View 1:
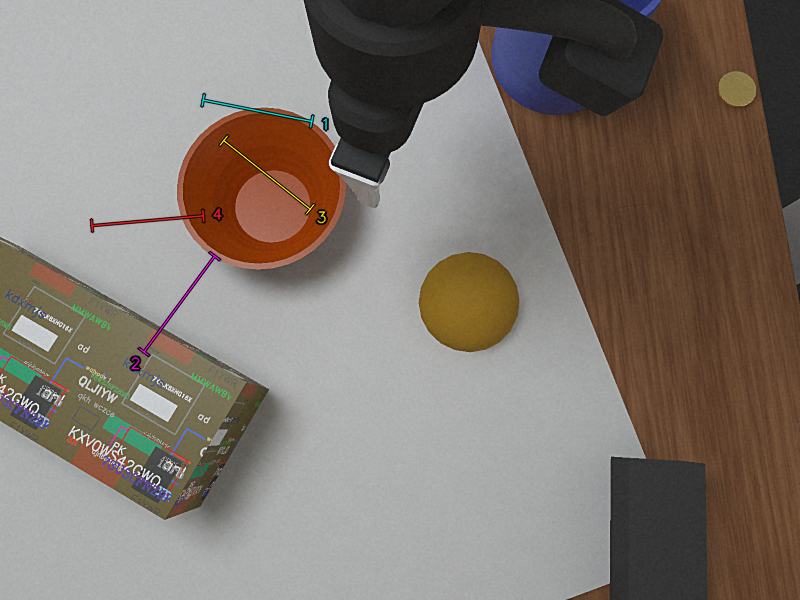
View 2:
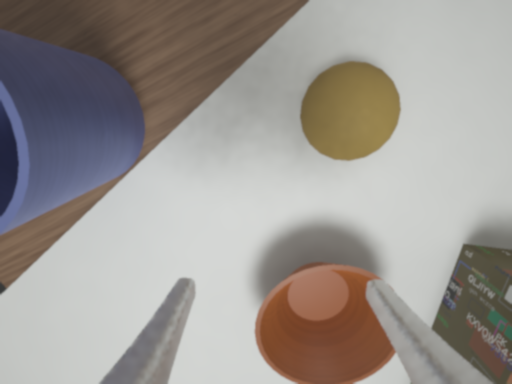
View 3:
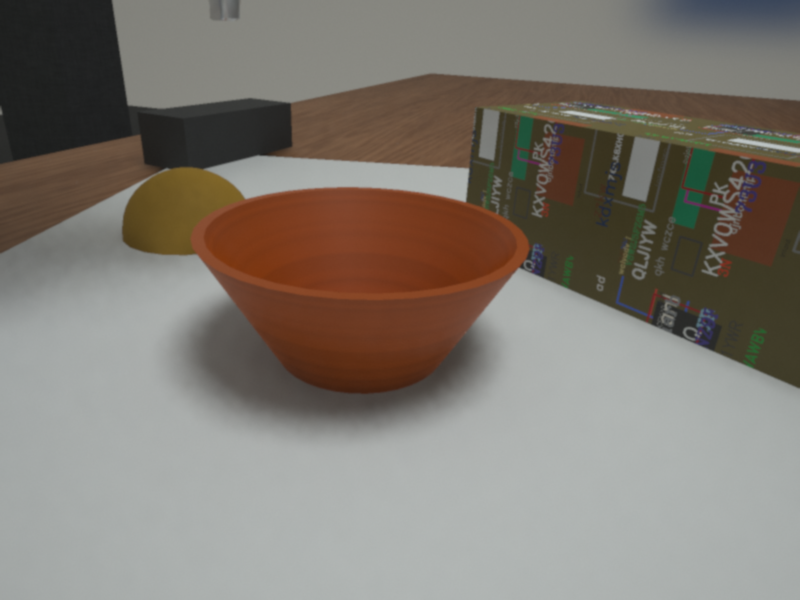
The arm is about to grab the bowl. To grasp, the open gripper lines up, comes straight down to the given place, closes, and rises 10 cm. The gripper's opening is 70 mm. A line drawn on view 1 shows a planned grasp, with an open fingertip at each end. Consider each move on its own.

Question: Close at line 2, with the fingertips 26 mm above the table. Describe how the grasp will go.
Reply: A finger hits the box on the way in.

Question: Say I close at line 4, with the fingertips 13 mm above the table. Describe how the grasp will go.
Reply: A finger hits the bowl on the way in.

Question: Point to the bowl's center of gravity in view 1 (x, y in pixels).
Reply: (268, 198)
